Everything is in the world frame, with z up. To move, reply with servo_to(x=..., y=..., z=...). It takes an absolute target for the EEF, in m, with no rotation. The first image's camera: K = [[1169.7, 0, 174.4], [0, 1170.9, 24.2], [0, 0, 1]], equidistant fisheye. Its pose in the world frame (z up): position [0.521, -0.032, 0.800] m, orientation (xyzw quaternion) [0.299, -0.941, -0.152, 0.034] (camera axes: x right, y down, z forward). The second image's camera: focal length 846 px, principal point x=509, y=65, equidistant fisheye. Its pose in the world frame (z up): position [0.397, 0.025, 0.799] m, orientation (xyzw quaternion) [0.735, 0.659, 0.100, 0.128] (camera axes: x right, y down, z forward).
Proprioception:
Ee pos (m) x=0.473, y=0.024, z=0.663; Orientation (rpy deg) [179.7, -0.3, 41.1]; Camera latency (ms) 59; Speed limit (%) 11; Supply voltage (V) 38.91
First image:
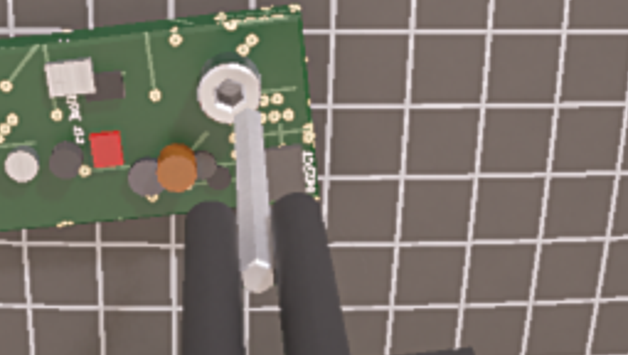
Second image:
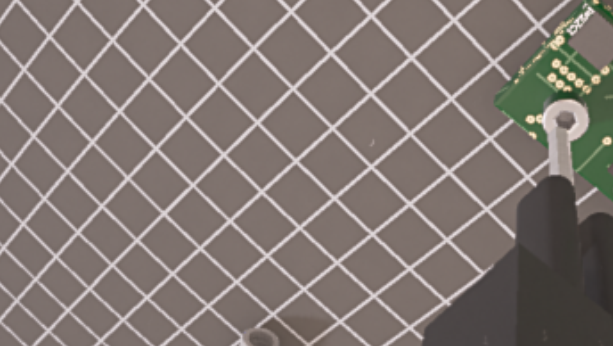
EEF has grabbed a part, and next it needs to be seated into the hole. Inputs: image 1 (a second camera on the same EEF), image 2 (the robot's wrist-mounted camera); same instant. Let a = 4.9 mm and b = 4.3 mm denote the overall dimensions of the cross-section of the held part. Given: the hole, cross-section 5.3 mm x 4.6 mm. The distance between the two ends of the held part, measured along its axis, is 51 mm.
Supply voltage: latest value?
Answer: 38.91 V
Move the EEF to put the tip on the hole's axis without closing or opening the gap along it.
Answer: servo_to(x=0.475, y=0.026, z=0.663)
